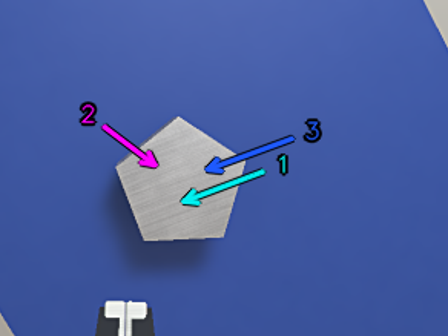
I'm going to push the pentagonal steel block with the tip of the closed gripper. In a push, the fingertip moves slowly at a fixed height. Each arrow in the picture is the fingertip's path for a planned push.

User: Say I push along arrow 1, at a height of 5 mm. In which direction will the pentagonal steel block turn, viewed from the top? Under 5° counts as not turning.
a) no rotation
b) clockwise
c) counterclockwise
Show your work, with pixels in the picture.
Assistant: The push goes from (262, 171) to (184, 201).
In the picture, it goes mostly left.
The center of mass is at (178, 181).
The push's line passes below the center of mass.
Pushing left, below the center of mass, turns it clockwise.
Answer: b
